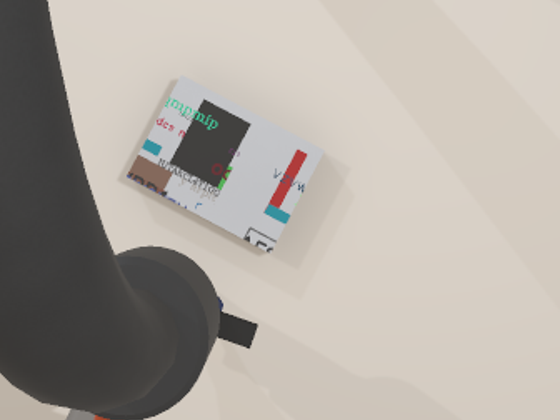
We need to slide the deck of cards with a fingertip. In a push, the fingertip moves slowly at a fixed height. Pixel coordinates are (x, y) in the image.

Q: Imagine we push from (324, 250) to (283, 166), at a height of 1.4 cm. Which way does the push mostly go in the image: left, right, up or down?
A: up

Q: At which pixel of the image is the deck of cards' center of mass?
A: (226, 164)

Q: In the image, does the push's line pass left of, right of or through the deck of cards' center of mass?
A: Right of it

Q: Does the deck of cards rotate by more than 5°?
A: Yes.
